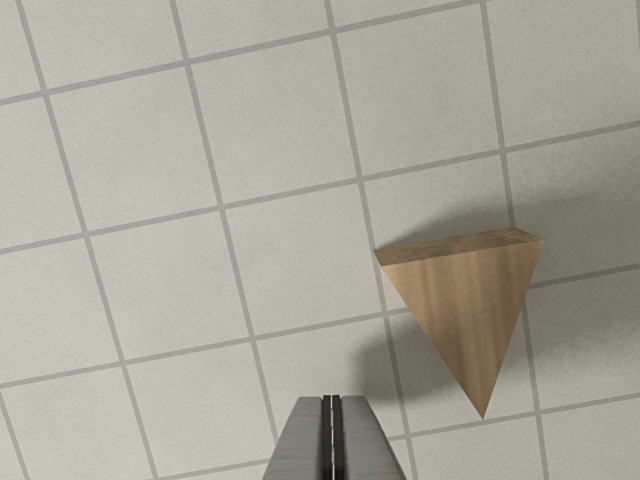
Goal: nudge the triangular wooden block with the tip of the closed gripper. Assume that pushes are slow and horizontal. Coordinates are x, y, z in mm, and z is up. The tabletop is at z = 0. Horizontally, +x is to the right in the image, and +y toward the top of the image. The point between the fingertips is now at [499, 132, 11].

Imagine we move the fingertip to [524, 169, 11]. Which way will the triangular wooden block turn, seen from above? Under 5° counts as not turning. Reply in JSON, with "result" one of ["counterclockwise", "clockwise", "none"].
{"result": "clockwise"}
